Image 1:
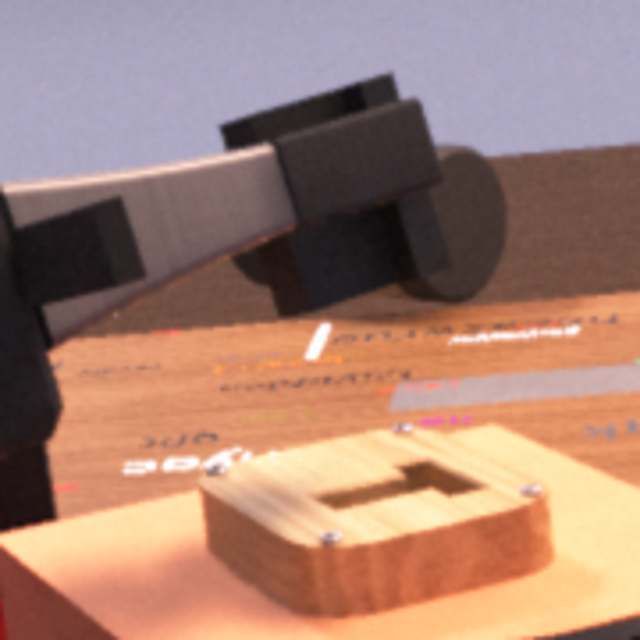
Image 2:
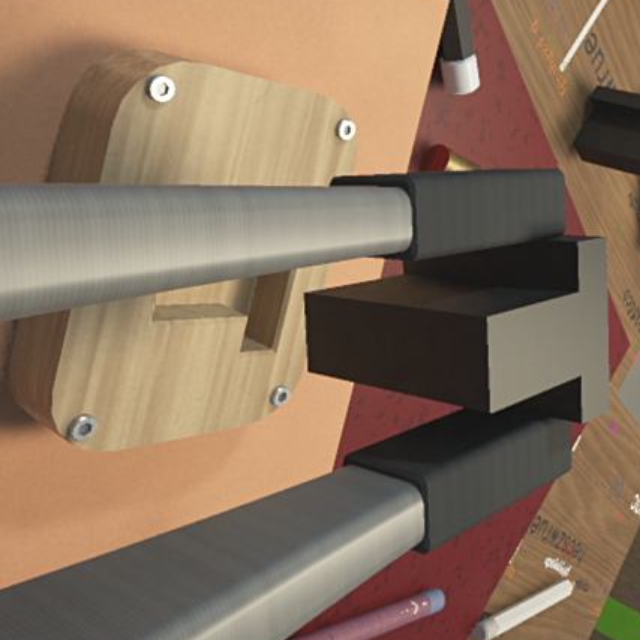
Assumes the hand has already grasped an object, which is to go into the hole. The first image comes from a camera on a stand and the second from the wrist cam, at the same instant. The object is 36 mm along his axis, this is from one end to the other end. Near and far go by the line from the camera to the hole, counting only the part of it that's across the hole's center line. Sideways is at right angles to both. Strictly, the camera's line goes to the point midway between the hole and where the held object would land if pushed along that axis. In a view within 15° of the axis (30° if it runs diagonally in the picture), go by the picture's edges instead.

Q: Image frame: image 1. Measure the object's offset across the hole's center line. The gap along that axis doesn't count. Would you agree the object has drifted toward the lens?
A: No
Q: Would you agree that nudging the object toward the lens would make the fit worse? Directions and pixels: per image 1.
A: No
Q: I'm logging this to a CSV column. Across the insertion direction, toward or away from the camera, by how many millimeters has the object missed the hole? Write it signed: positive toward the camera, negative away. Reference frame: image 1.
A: -5.2
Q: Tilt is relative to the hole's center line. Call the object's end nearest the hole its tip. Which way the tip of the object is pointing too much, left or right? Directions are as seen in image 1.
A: It points too much to the right.
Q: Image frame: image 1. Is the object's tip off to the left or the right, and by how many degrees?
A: The right, 11°
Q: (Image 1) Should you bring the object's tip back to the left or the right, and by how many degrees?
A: The left, 11°
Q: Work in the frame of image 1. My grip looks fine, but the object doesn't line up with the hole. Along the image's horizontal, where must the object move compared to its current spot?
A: To the right of it.
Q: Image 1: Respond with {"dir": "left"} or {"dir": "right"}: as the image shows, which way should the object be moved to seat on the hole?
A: {"dir": "right"}
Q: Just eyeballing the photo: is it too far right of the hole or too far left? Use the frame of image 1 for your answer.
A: It's too far left.
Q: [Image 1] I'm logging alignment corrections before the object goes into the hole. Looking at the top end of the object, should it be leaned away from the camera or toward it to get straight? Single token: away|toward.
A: toward
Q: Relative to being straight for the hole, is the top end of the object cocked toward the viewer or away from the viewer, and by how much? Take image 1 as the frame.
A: Away from the viewer, 9°
